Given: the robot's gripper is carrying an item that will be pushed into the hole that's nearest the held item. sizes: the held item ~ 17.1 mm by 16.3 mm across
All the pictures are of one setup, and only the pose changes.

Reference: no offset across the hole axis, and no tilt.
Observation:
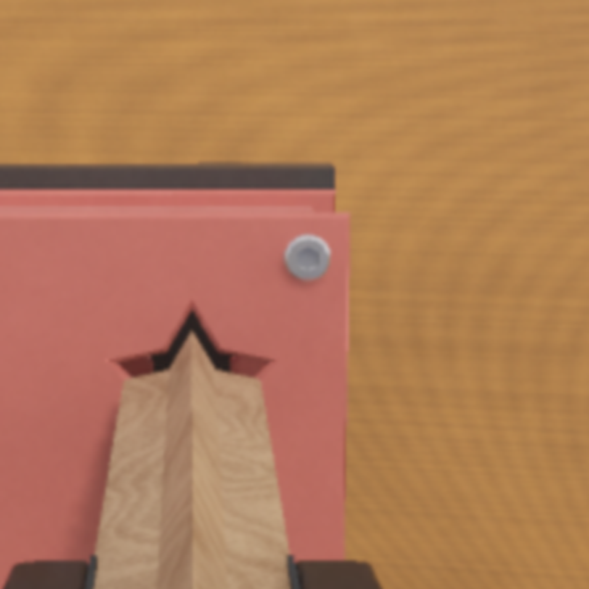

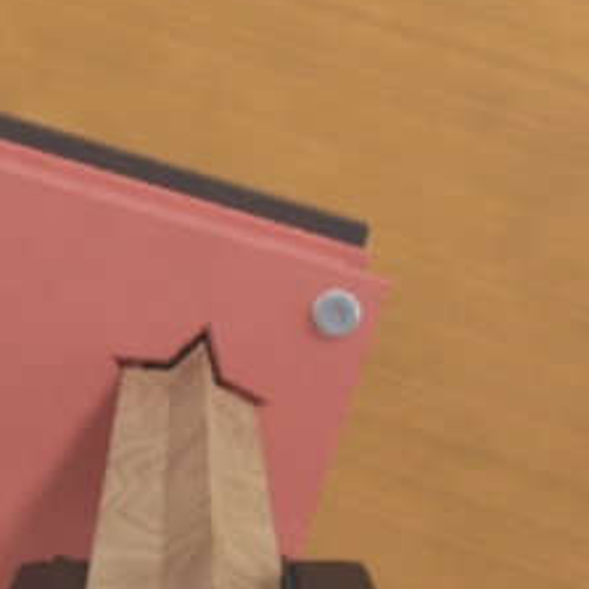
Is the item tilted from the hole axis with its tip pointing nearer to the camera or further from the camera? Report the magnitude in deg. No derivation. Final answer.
1° further
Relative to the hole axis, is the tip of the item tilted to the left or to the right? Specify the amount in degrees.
0°
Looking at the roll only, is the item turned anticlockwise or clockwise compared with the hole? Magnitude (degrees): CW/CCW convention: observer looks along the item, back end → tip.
0°
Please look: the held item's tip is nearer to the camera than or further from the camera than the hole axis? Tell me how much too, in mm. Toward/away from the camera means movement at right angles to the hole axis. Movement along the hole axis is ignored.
0.1 mm nearer
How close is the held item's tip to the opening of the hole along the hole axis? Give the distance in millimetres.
0.5 mm

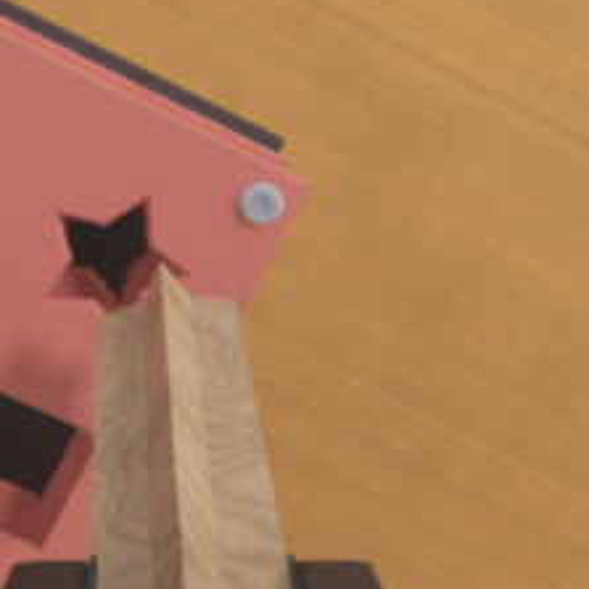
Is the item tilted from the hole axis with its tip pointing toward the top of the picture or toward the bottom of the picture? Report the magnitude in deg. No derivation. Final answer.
6° up
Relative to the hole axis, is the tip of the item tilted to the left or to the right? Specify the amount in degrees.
3° right
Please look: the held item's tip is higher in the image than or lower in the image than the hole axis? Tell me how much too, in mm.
1.6 mm lower
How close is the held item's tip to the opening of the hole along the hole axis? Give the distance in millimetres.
Can't tell exactly from nearly end-on: about 9 to 33 mm. A side view would help.
